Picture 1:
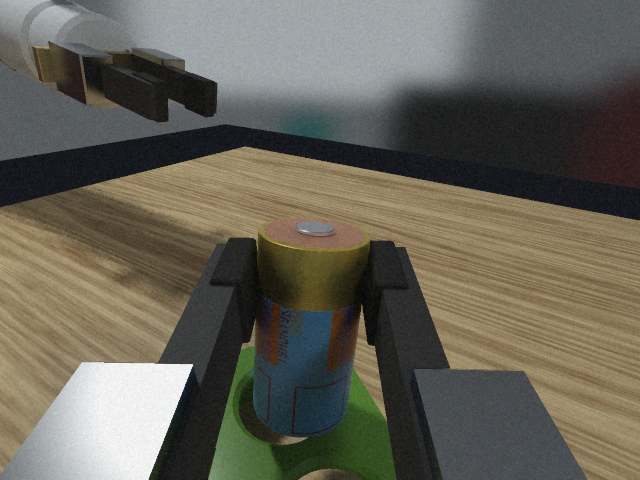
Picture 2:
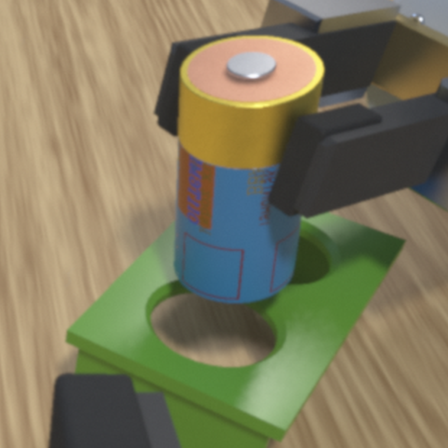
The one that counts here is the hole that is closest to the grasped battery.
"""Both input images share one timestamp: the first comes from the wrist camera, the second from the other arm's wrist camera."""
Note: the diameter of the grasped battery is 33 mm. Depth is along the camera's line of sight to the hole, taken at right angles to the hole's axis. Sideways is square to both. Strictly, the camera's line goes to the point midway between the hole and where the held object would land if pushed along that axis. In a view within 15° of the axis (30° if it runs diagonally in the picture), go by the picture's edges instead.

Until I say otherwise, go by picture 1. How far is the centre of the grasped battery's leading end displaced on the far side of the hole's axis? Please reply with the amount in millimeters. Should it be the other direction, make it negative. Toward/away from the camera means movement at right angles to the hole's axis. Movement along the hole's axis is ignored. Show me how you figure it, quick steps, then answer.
Picture 1: tip at [300, 397], hole at [285, 395]
Picture 2: tip at [232, 265], hole at [215, 319]
Let g be the gap along the axis, d the offset away from picture 1's camera, and s the offset to the right in picture 1
s ≈ 5.8 mm
In picture 1 it looks -1.0 mm out along the axis: 0.61 g + 0.79 d - 0.03 s = -1.0
In picture 2 it looks 16.1 mm out along the axis: 0.8 g - 0.51 d + 0.33 s = 16.1
Solving: g = 11.4 mm, d = -9.9 mm
Final answer: -9.9

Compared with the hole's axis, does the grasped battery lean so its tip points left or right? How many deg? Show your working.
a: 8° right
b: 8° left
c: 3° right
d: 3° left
Tip at [300, 397]
50 mm back along its center line: [311, 265]
If it were straight, that would be at [303, 278]
The difference has a component of 9.7 px right
At about 3.41 px/mm, that's 9.7 / 3.41 = 2.8 mm
Its top leans asin(2.8 / 50) = 3° that way, so its tip points left
Final answer: d

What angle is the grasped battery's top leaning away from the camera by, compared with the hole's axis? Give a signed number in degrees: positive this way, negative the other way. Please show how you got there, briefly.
If it were straight, the grasped battery would be seen about 37° from end-on
It's seen about 47° from end-on
Its top leans 47 - 37 = 10° farther from the camera, so its tip points closer to the camera
Final answer: 10

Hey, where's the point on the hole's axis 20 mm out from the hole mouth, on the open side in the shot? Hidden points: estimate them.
[284, 358]

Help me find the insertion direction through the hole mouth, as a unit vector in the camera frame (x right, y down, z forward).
[-0.04, 0.89, 0.46]

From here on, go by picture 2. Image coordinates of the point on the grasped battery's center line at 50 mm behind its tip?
[247, 109]

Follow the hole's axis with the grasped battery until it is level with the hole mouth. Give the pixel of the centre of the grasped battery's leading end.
[223, 296]

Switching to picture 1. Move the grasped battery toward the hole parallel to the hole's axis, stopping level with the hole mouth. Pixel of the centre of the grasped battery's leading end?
[300, 418]
